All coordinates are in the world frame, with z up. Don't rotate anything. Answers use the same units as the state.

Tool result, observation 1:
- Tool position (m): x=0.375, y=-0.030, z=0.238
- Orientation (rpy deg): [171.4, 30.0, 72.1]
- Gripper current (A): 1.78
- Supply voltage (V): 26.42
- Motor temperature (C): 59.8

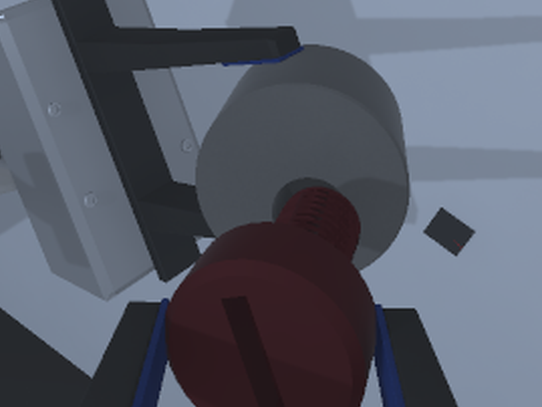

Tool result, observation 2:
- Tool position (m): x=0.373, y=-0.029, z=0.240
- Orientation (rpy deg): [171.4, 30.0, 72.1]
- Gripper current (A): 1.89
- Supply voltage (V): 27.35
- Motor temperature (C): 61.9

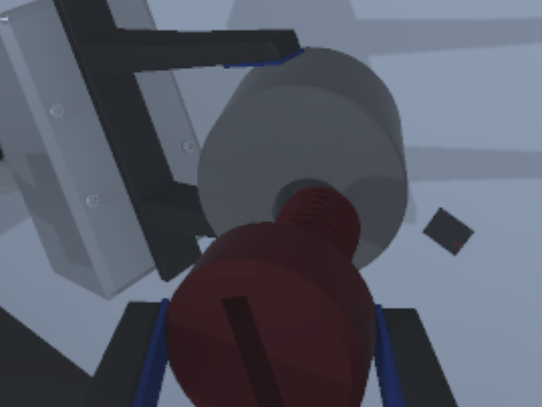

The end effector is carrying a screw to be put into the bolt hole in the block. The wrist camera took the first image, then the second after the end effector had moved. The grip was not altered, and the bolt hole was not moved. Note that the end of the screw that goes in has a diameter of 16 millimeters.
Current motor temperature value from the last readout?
61.9 C
